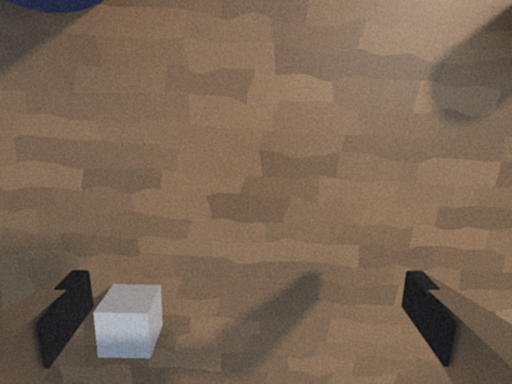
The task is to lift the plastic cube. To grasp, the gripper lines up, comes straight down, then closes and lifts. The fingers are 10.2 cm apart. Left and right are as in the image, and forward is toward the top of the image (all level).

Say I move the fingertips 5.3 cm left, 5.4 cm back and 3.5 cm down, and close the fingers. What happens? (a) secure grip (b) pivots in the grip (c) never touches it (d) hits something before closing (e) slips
c
